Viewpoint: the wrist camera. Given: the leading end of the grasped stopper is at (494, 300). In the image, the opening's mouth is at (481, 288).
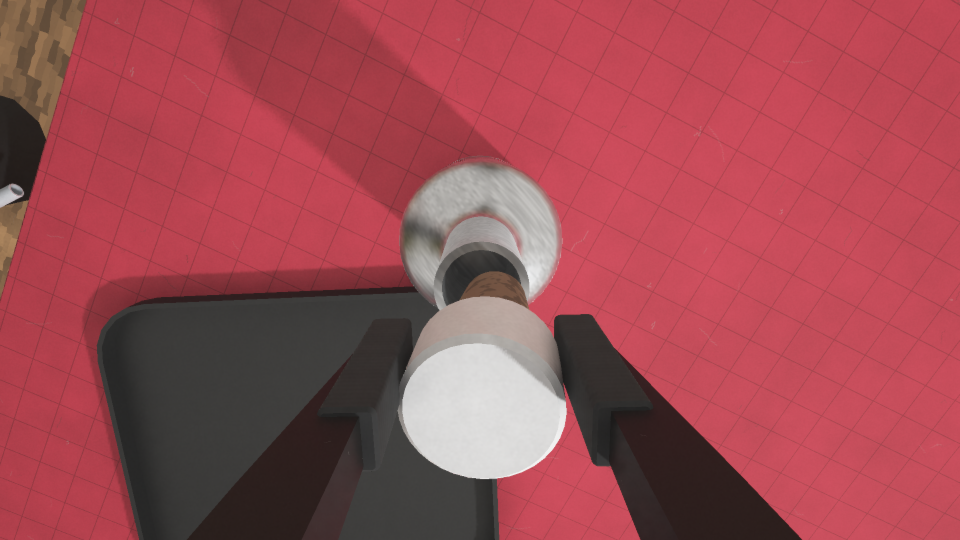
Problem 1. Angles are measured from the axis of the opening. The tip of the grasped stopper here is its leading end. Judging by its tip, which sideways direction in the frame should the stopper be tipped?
Left
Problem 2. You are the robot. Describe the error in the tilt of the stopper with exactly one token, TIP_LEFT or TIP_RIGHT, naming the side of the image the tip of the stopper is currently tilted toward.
TIP_RIGHT
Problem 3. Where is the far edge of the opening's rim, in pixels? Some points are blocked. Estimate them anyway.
(484, 326)
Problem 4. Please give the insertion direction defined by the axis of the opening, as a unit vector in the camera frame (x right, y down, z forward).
[0.00, -0.23, 0.97]
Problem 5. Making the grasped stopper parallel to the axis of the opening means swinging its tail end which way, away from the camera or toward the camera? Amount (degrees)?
6 degrees toward
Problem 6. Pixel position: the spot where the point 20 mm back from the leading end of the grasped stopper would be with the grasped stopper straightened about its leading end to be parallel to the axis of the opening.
(498, 332)
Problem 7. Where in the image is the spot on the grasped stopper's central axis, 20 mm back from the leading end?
(489, 343)
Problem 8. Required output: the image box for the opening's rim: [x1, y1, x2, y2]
[442, 250, 521, 326]
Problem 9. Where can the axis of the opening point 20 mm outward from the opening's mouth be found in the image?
(482, 317)
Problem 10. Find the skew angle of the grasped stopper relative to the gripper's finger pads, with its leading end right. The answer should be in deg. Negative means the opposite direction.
+5
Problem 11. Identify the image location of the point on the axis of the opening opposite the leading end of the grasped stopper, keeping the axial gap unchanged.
(481, 293)
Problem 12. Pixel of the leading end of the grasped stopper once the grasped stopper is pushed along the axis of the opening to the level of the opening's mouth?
(494, 295)
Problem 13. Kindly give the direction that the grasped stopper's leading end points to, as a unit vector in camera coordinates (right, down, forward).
[0.08, -0.33, 0.94]
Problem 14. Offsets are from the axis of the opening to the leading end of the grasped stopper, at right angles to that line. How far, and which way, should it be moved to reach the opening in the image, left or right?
3 mm left
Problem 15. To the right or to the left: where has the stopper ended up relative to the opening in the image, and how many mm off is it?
To the right, 3 mm
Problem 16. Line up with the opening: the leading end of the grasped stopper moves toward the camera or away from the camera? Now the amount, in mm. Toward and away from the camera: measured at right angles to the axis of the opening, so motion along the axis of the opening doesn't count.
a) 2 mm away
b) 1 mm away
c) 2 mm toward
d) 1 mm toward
c
